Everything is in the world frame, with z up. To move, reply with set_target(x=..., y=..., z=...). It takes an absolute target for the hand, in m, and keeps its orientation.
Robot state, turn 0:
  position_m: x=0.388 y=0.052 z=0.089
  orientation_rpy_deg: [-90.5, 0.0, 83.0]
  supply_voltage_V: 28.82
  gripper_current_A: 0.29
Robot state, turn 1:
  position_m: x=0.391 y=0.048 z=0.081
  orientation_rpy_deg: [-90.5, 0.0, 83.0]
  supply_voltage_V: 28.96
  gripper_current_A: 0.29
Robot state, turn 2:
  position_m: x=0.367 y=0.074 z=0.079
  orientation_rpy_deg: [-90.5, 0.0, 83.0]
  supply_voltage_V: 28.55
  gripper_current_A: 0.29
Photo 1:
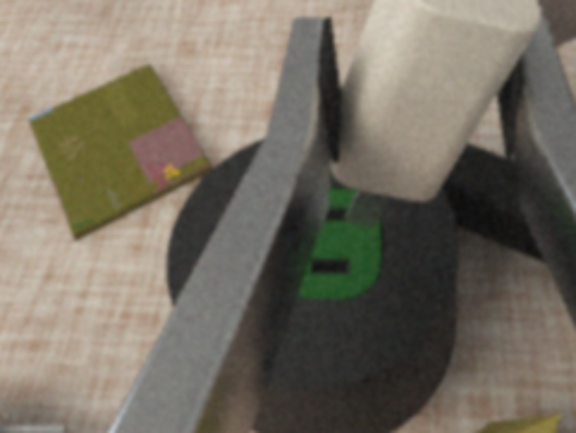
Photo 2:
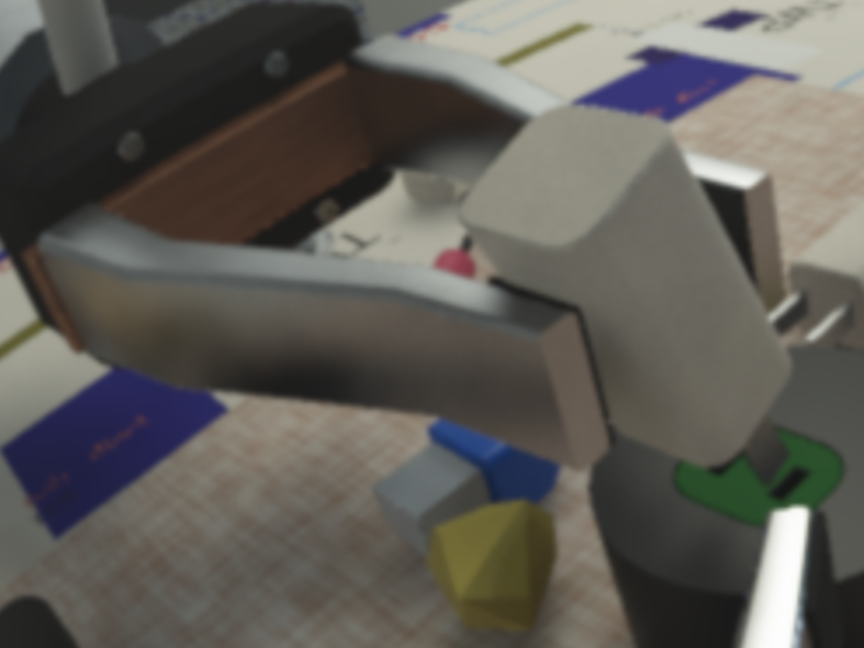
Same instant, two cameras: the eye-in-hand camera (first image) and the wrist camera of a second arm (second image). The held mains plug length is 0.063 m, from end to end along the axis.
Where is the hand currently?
x=0.367 y=0.074 z=0.079

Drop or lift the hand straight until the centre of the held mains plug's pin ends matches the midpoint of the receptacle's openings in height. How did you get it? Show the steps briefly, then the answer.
Now at x=0.367 y=0.074 z=0.079
Move by x=0.000 y=0.000 z=-0.010
x: 0.367 + 0.000 = 0.367
y: 0.074 + 0.000 = 0.074
z: 0.079 - 0.010 = 0.069
So: set_target(x=0.367, y=0.074, z=0.069)

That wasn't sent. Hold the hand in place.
set_target(x=0.367, y=0.074, z=0.079)
